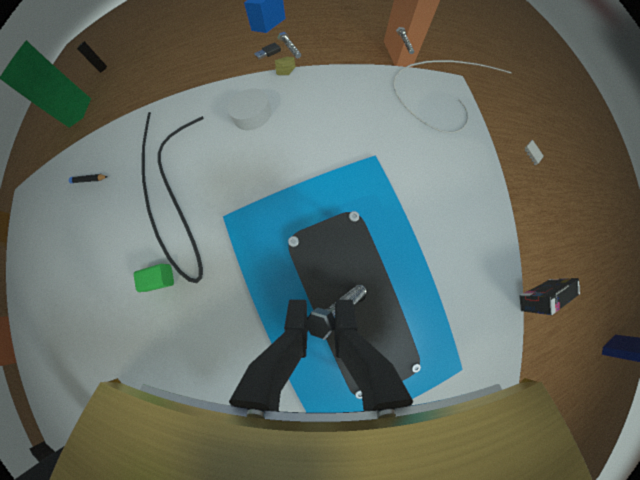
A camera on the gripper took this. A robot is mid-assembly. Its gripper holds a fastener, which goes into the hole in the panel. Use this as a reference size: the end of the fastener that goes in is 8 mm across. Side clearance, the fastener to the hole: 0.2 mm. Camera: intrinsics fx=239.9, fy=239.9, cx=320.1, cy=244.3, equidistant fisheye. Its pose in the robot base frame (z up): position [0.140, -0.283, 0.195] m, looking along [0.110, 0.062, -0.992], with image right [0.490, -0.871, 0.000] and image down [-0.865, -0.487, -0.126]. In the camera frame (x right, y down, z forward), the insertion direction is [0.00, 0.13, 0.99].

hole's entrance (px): x=359, y=295
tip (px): x=360, y=290
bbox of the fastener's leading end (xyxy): [354, 284, 366, 296]
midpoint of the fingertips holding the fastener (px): x=320, y=315
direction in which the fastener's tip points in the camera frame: [0.48, -0.12, 0.87]

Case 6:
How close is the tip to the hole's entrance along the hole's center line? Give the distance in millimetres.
Unclear from nearly end-on: about 0 to 7 mm. A side view would settle it.
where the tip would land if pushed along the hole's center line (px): x=359, y=290

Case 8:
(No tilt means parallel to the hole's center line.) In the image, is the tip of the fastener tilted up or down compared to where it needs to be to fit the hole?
up

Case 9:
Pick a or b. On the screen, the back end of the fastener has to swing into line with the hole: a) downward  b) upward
b

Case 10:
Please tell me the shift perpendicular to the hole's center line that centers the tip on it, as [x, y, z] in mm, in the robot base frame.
[-3.2, -1.4, 0.0]

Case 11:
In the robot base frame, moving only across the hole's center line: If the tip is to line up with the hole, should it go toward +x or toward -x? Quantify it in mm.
-x, 3.2 mm

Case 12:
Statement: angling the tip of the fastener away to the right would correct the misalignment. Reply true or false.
false

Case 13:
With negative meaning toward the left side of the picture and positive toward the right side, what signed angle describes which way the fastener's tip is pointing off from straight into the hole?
+29°

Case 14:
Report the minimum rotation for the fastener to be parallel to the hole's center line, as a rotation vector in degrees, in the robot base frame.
[19, 26, 0]

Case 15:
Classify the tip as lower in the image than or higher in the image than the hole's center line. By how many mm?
higher, 3.5 mm
